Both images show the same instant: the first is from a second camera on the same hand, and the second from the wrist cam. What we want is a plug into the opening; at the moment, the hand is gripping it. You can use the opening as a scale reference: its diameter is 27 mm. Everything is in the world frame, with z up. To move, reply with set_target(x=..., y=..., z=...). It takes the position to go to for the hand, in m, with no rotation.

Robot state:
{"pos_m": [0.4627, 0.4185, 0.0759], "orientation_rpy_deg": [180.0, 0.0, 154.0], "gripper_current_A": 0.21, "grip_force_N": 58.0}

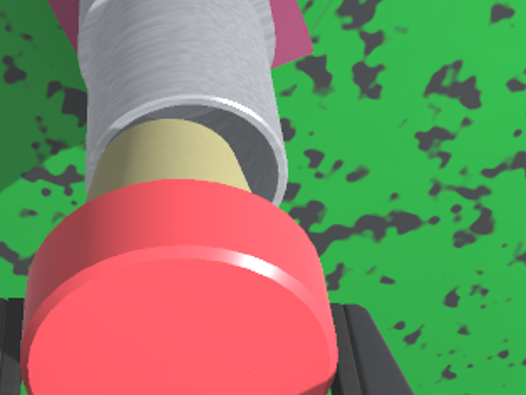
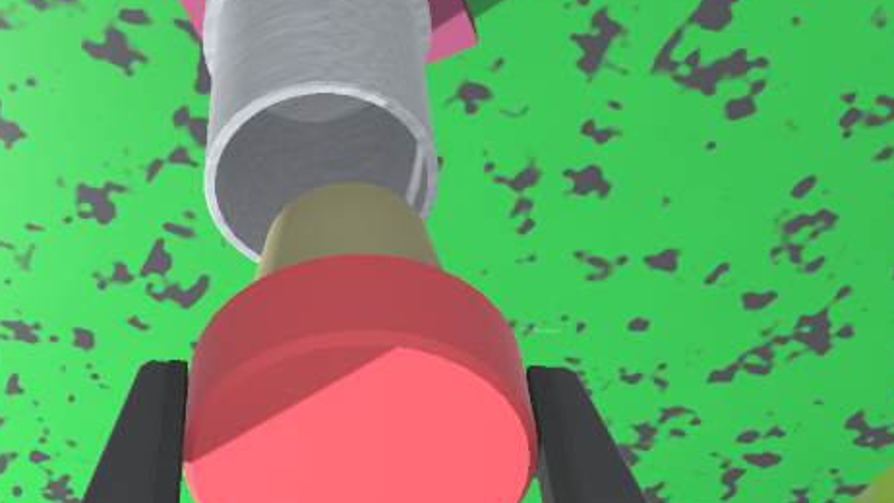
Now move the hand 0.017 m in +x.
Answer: set_target(x=0.4797, y=0.4185, z=0.0759)
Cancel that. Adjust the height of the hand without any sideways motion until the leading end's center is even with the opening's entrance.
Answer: set_target(x=0.4627, y=0.4185, z=0.0694)
